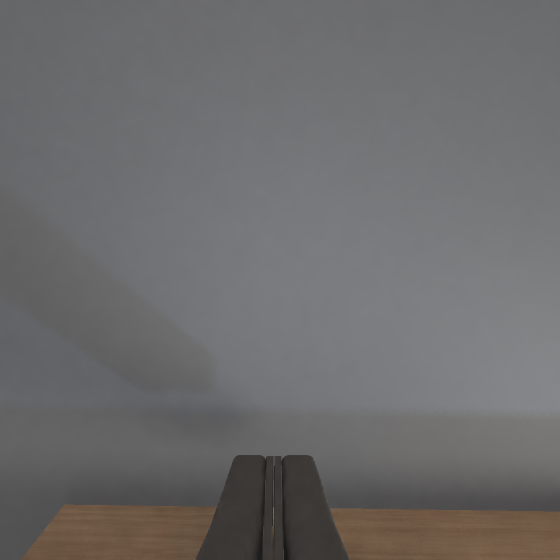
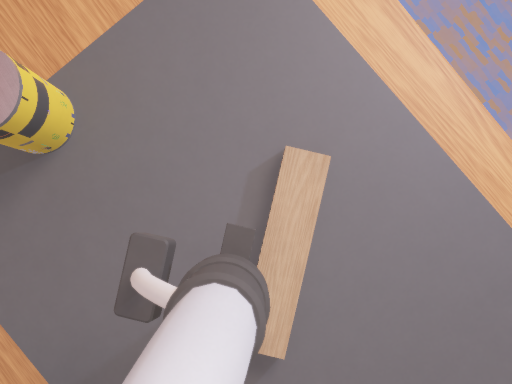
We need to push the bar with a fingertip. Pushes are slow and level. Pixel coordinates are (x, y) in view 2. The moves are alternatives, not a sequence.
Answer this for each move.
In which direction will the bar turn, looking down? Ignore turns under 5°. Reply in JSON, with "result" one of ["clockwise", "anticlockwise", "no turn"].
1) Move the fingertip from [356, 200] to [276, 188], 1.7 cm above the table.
{"result": "anticlockwise"}
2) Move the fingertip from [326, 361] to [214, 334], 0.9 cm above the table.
{"result": "clockwise"}
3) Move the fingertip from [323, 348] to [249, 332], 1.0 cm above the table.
{"result": "clockwise"}
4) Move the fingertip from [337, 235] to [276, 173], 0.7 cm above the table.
{"result": "anticlockwise"}
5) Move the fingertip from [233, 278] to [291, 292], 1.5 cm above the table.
{"result": "anticlockwise"}
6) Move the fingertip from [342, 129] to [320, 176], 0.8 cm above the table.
{"result": "no turn"}
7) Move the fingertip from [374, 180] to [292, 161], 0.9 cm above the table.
{"result": "anticlockwise"}
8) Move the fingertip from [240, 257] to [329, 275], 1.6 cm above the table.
{"result": "anticlockwise"}
